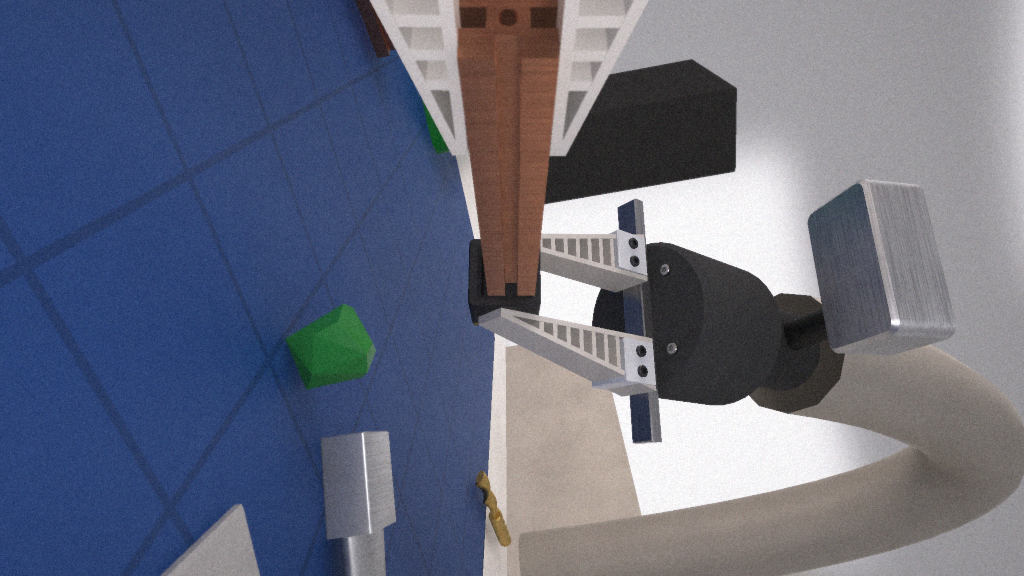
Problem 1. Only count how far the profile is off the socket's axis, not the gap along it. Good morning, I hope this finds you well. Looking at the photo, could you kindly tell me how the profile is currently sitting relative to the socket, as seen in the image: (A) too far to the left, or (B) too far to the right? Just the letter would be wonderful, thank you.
B
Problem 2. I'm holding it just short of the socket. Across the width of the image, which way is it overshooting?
To the right.
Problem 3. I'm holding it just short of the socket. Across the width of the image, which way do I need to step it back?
To the left.
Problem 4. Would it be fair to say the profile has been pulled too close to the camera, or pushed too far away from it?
pulled
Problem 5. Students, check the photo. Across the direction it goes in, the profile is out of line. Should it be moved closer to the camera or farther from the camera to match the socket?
Farther
